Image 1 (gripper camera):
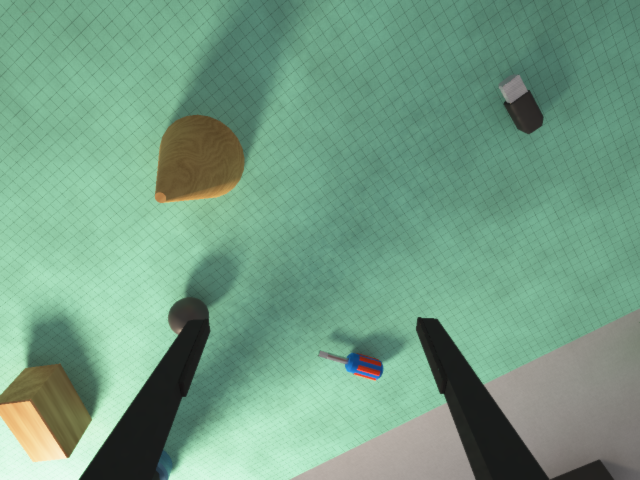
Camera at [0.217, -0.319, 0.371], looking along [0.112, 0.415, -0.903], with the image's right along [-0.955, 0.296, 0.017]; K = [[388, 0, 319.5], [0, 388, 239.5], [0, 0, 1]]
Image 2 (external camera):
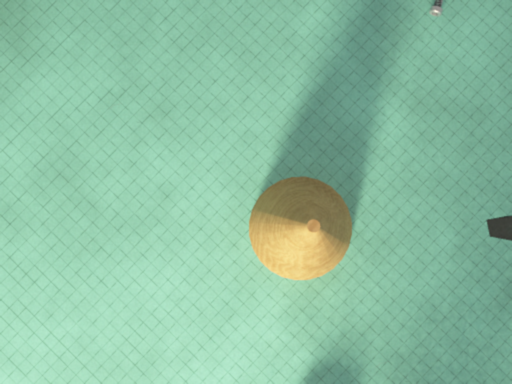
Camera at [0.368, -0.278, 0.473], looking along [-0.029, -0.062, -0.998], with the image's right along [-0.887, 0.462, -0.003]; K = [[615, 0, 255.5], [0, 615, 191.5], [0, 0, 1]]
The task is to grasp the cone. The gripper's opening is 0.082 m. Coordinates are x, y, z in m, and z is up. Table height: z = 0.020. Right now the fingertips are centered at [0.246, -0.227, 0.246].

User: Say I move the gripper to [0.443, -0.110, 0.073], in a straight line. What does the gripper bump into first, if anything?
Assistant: Nothing
